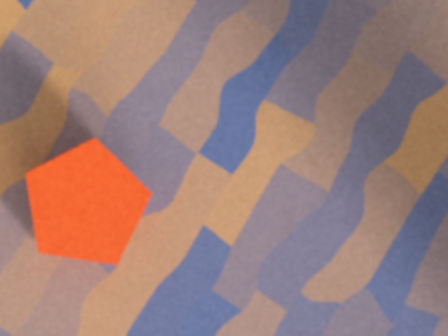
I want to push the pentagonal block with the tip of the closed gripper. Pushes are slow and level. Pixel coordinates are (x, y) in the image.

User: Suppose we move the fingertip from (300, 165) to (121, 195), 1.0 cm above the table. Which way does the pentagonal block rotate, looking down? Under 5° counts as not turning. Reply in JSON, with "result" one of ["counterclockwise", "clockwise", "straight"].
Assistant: {"result": "straight"}
